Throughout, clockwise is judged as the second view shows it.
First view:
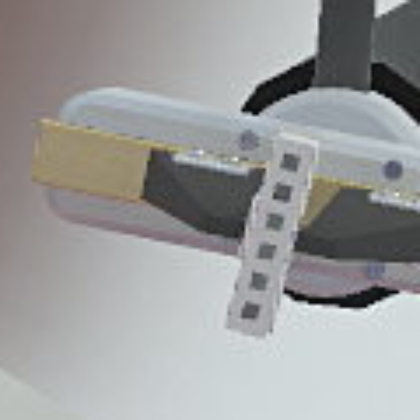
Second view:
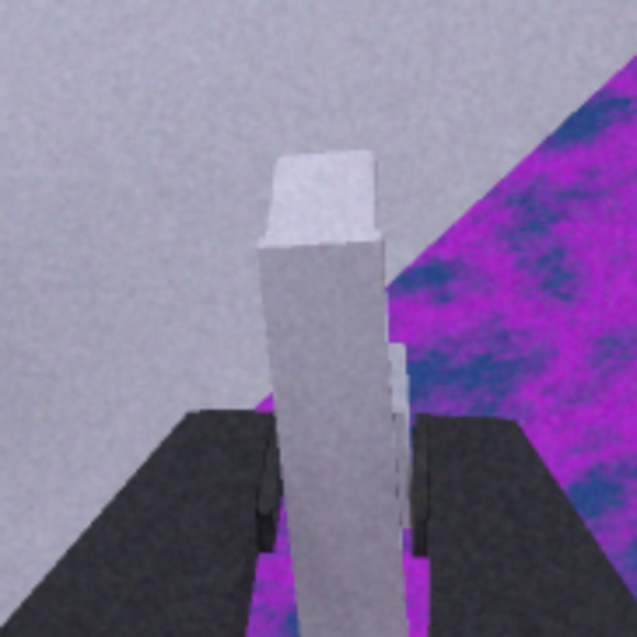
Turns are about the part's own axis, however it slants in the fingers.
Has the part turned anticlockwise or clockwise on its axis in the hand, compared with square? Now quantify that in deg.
4° anticlockwise
